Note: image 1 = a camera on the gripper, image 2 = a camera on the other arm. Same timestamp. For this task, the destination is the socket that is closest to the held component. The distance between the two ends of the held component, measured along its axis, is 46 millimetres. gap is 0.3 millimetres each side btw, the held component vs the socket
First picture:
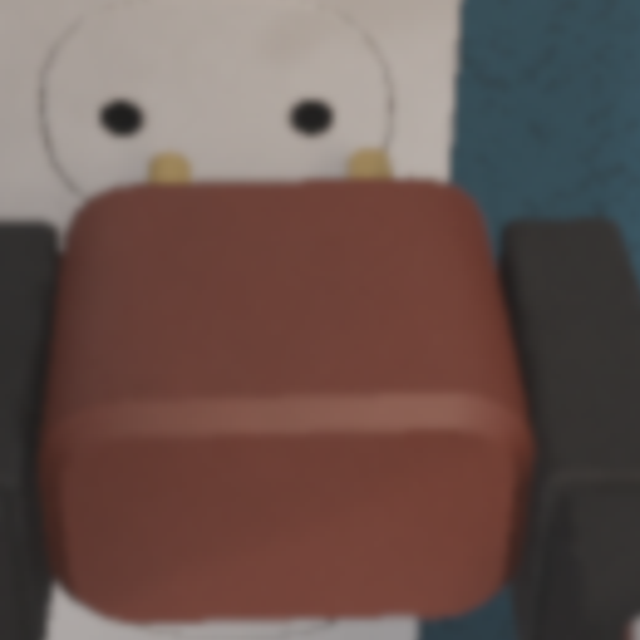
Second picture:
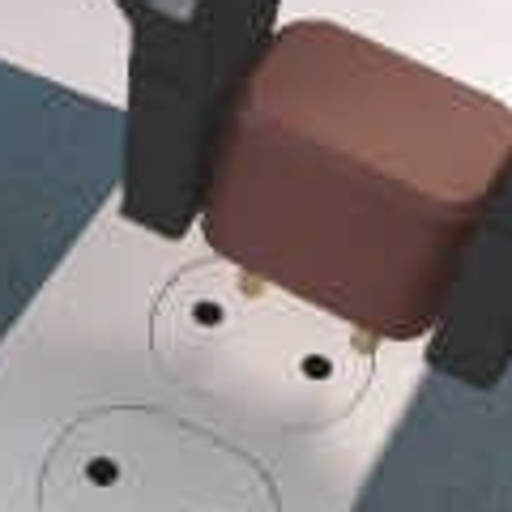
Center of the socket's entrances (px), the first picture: [216, 118]
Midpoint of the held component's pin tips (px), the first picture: [269, 164]
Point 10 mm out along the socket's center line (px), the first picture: [213, 178]
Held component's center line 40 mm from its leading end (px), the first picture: [284, 471]
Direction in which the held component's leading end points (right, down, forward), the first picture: [-0.03, -0.58, 0.82]
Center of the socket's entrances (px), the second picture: [262, 340]
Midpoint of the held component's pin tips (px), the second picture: [305, 316]
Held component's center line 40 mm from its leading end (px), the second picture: [372, 138]
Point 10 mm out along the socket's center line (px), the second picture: [272, 302]
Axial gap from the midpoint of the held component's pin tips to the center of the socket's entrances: 9.1 mm
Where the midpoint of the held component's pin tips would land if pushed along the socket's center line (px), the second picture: [295, 350]
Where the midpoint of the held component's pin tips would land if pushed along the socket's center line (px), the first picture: [269, 109]
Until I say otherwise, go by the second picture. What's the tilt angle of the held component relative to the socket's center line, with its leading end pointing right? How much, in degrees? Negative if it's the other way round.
-2
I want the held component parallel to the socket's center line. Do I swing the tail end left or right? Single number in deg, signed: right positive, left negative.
-2
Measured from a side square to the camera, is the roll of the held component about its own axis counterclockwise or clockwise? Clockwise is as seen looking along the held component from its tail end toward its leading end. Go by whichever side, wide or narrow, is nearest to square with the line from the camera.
Clockwise
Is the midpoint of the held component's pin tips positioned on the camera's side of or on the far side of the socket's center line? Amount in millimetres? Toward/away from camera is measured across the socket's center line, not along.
Camera's side, 0.2 mm
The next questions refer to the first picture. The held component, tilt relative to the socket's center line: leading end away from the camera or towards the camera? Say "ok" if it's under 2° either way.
ok
